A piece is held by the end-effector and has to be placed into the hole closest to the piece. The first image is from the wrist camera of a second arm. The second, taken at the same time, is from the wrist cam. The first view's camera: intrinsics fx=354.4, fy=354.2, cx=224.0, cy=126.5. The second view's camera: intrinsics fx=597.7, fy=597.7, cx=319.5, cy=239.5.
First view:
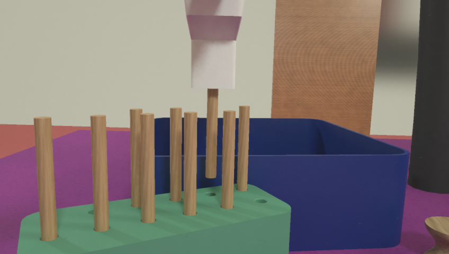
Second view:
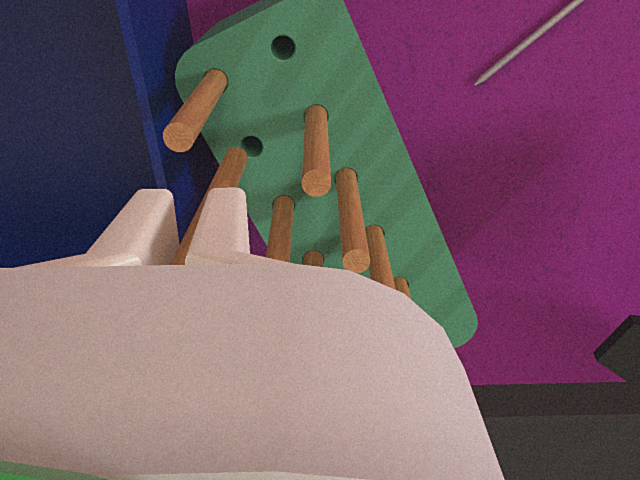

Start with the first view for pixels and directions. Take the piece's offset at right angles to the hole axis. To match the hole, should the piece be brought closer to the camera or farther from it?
Closer
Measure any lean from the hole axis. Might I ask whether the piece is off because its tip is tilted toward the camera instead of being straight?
Yes
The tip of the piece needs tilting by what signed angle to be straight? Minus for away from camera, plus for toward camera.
-2°
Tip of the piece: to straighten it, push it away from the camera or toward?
Away
